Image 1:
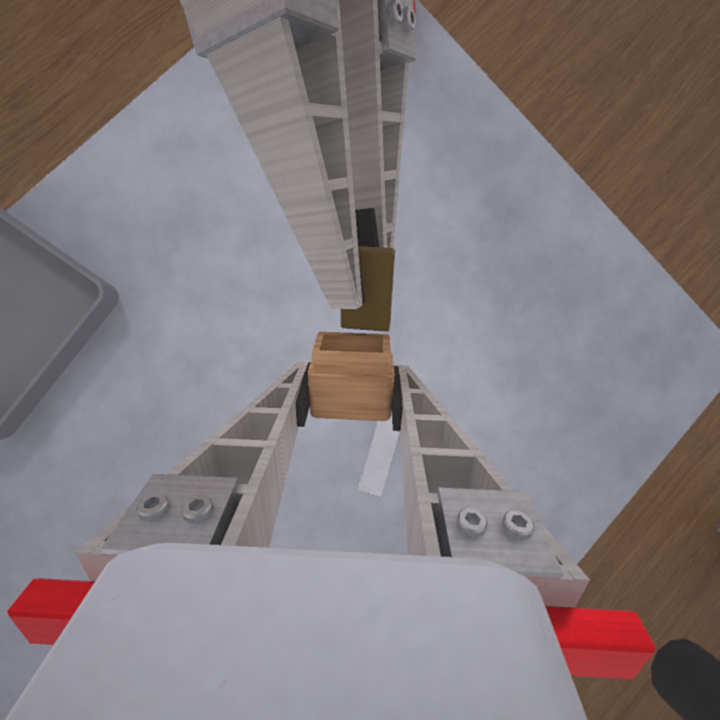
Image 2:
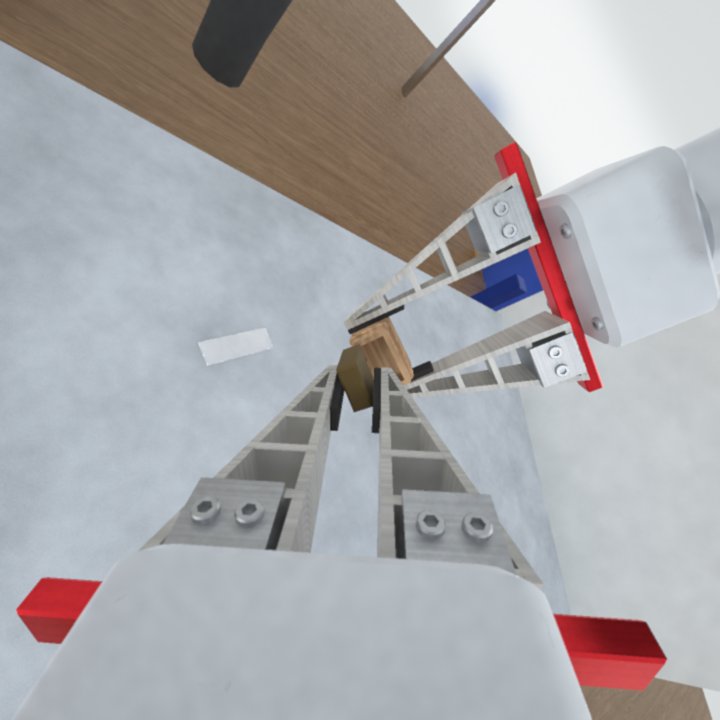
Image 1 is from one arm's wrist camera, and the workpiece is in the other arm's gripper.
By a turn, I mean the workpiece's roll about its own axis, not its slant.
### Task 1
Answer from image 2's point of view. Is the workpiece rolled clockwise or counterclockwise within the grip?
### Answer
Counterclockwise
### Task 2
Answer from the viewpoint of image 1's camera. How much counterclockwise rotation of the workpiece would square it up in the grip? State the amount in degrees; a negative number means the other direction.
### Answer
-22.8
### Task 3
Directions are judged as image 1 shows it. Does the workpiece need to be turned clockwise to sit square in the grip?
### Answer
Yes
